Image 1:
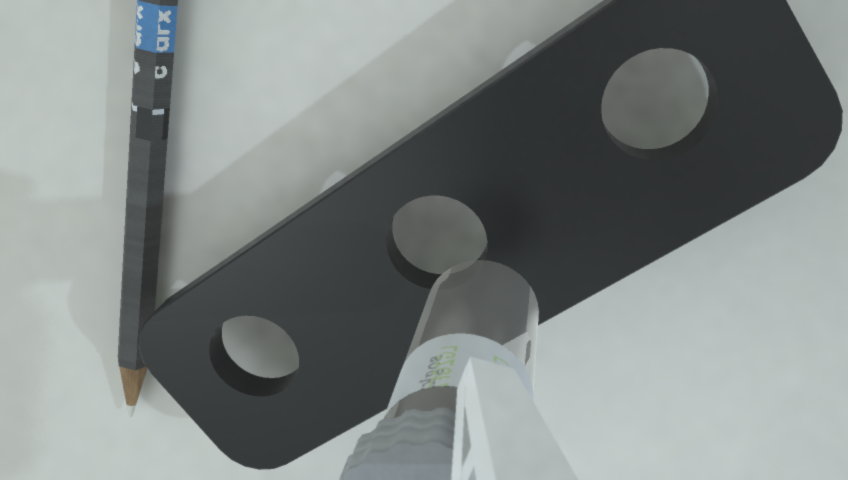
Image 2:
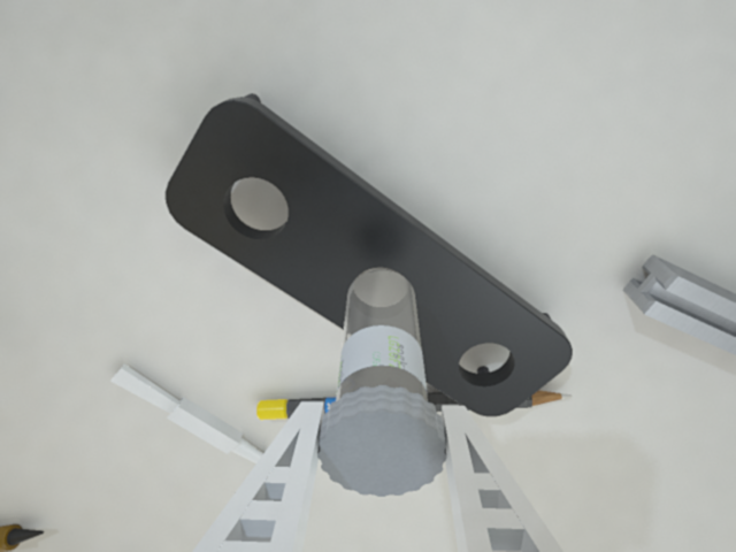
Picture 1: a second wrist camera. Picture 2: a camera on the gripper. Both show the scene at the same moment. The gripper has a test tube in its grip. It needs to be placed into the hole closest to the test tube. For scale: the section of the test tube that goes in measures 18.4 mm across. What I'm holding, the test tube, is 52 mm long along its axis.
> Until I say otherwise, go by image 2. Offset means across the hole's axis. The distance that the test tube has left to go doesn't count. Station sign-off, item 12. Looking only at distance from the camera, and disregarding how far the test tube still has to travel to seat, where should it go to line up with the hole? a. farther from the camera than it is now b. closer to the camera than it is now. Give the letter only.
a
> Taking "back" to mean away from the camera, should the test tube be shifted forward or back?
back
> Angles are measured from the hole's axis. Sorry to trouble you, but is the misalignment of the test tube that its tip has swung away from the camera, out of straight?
No
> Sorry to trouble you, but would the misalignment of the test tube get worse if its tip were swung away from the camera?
No
